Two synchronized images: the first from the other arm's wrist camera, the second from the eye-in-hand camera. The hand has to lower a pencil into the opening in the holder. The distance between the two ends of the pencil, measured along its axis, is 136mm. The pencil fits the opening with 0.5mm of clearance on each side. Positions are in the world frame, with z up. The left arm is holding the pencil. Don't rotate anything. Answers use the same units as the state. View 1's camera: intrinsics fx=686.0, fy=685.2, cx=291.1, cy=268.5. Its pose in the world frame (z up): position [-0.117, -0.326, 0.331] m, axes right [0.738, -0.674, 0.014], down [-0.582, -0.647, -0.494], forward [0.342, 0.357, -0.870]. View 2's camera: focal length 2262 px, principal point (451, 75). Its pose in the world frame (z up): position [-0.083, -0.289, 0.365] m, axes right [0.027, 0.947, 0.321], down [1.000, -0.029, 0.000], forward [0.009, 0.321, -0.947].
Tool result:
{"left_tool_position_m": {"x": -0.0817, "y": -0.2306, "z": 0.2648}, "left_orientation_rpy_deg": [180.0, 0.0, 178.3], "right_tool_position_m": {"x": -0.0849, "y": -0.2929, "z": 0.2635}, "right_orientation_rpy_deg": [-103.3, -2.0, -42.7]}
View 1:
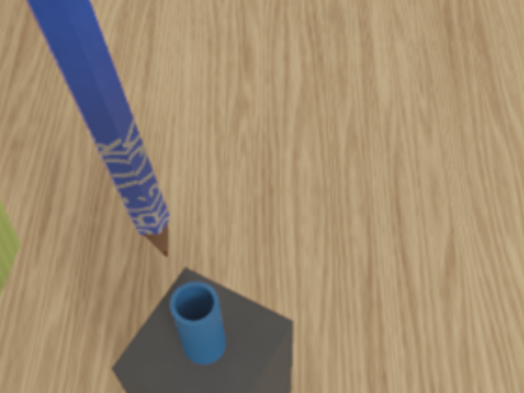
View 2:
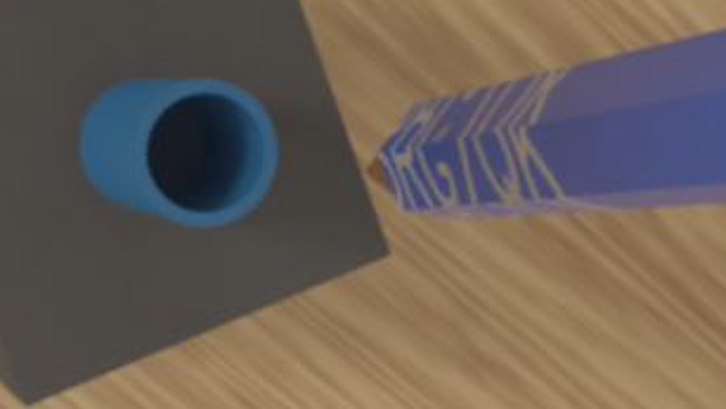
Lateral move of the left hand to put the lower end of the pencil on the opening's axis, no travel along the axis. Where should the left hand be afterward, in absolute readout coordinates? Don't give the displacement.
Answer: {"x": -0.0839, "y": -0.2454, "z": 0.2648}
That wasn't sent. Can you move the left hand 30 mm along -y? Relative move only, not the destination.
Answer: {"x": 0.0000, "y": -0.0300, "z": 0.0000}
